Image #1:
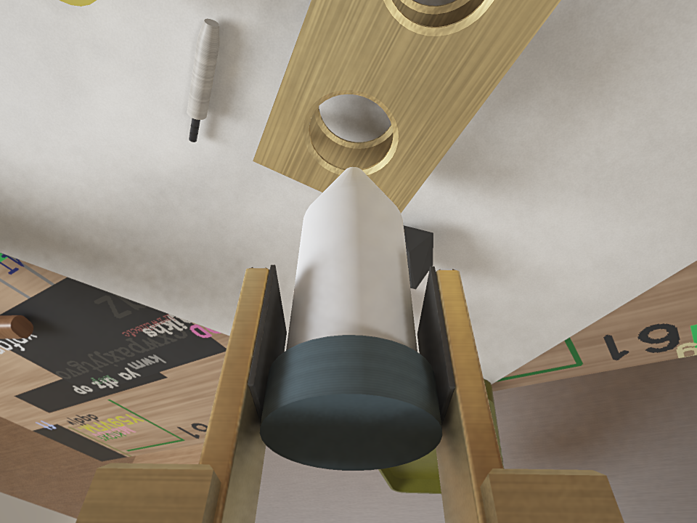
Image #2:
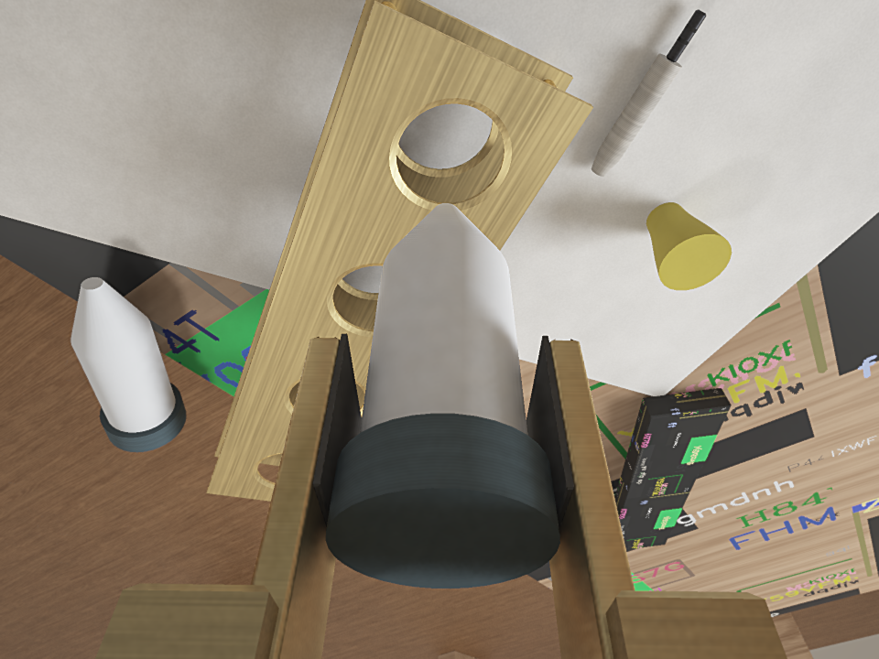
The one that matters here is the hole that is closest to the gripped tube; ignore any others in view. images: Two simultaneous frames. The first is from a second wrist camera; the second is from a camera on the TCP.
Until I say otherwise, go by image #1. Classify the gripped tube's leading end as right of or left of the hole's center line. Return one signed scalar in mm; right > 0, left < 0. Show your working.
Tip at (353, 176), hole at (350, 136)
Gap along the axis ≈ 24.3 mm
Pushed straight in, it lands at (361, 134)
Its miss has a component of 10.6 px right
Scale that way ≈ 2.96 px/mm
Offset = 10.6 / 2.96 = 3.6 mm
Final answer: +3.6
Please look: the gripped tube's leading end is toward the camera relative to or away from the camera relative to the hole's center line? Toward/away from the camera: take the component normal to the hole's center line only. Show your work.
Image #1: tip at (353, 176), hole at (350, 136)
Image #2: tip at (445, 215), hole at (450, 159)
Let g be the gap along the axis, d the offset away from image #1's camera, and s the offset to the right in image #1
s ≈ 3.6 mm
In image #1 it looks 10.8 mm out along the axis: 0.51 g + 0.86 d - 0.02 s = 10.8
In image #2 it looks 11.9 mm out along the axis: 0.48 g - 0.81 d - 0.33 s = 11.9
Solving: g = 24.3 mm, d = -1.8 mm
Final answer: Toward
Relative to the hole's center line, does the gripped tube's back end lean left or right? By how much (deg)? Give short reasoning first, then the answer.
Tip at (353, 176)
50 mm back along its center line: (352, 307)
If it were straight, that would be at (327, 306)
The difference has a component of 23.8 px right
At about 4.53 px/mm, that's 23.8 / 4.53 = 5.3 mm
Its back end leans asin(5.3 / 50) = 6° that way, so its tip points left
Final answer: Right, 6°
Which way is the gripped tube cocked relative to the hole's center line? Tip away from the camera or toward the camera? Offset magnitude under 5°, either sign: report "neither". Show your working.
Tip at (353, 176)
50 mm back along its center line: (352, 307)
If it were straight, that would be at (327, 306)
The difference has a component of 3.2 px toward the camera
At about 2.81 px/mm, that's 3.2 / 2.81 = 1.1 mm
Its back end leans asin(1.1 / 50) = 1° that way, so its tip points away from the camera
Final answer: neither
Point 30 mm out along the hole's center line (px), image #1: (338, 189)
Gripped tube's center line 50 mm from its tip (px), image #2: (444, 380)
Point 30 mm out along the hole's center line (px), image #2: (465, 224)
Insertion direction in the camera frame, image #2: [-0.09, -0.71, 0.70]
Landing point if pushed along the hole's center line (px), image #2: (436, 163)
